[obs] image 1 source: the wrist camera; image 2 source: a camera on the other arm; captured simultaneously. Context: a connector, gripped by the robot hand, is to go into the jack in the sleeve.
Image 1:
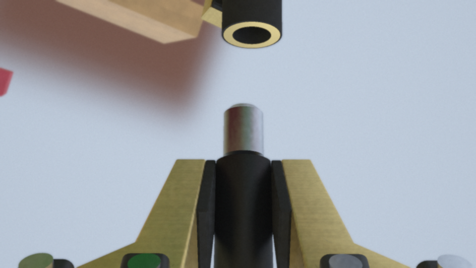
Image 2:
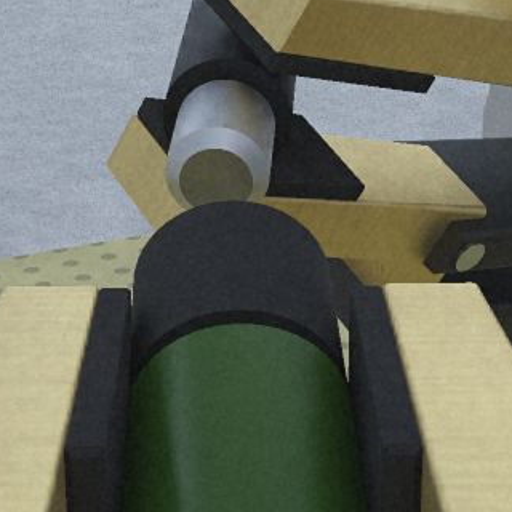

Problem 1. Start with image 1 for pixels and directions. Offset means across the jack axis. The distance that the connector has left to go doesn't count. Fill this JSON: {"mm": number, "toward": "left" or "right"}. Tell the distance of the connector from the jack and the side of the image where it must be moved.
{"mm": 1.9, "toward": "right"}
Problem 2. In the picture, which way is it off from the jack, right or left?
left
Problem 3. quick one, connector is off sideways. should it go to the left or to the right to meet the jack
to the right
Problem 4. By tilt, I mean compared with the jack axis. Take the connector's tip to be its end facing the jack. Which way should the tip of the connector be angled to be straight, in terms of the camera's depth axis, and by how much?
Toward the camera, 6°
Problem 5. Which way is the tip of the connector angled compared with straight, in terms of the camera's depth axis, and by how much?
Away from the camera, 6°
